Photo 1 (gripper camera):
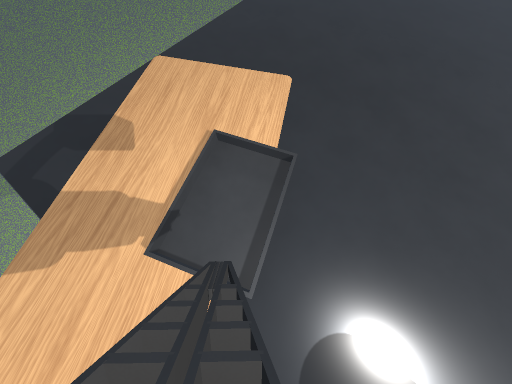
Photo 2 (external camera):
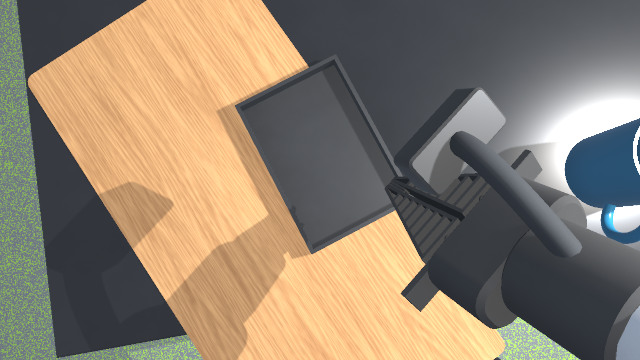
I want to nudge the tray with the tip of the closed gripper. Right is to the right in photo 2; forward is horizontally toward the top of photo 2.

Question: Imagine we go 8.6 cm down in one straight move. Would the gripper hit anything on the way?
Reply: Yes.
